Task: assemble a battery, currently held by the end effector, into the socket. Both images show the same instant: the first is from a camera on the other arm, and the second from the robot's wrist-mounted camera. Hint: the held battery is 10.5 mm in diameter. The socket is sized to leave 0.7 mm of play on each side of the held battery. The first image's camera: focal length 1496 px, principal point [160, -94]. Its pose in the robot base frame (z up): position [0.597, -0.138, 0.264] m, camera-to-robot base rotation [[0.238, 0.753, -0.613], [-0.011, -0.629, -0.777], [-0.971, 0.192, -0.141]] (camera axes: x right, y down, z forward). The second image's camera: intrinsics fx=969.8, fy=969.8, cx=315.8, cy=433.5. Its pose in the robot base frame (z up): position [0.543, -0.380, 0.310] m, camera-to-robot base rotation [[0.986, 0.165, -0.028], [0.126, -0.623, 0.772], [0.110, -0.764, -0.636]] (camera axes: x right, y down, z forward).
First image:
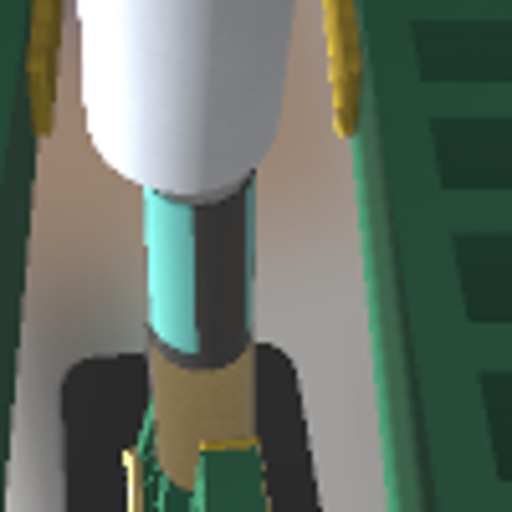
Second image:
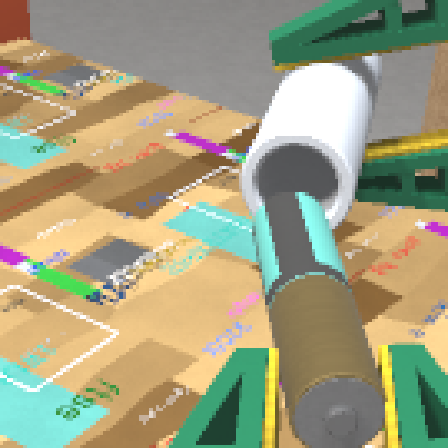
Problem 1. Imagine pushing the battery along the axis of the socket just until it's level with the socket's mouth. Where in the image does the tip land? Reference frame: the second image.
[299, 197]
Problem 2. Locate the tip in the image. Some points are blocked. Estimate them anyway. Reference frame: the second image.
[289, 226]
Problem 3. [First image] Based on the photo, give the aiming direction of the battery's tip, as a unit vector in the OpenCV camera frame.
[-0.03, -0.81, -0.58]
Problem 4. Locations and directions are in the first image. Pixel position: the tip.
[198, 163]
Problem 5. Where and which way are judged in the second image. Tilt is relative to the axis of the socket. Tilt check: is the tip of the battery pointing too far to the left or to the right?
left
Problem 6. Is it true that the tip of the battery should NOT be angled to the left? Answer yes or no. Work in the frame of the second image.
yes
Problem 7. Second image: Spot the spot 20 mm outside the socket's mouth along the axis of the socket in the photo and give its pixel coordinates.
[275, 251]
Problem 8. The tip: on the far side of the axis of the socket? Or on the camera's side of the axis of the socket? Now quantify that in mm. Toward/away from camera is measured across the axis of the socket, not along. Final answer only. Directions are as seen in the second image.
far side, 1.4 mm
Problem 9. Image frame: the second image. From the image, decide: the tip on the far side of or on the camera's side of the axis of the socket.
far side
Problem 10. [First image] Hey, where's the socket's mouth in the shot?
[183, 109]
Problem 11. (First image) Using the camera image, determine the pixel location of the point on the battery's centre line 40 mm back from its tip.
[204, 428]
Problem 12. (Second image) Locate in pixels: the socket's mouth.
[297, 187]
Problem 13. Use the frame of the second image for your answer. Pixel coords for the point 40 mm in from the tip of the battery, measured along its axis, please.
[333, 394]
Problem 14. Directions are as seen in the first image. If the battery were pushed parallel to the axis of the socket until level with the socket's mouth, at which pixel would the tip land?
[201, 110]
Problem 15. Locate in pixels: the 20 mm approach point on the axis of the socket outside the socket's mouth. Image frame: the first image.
[179, 218]
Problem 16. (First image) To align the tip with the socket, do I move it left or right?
left
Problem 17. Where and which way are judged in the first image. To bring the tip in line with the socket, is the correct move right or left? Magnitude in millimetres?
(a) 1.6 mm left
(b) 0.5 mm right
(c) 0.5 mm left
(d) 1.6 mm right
a
